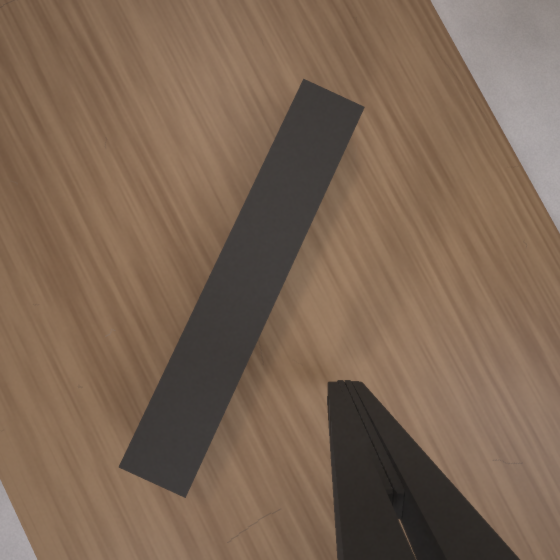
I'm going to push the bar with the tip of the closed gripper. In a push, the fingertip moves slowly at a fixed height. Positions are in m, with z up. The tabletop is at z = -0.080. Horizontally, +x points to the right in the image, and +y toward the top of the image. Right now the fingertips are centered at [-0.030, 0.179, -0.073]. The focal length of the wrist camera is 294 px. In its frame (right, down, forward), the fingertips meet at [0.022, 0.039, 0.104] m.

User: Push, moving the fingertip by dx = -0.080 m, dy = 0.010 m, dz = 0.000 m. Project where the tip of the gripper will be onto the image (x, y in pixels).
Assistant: [115, 362]

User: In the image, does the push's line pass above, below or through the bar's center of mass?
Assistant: Below it

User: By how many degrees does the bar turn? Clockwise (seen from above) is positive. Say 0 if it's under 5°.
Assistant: 32
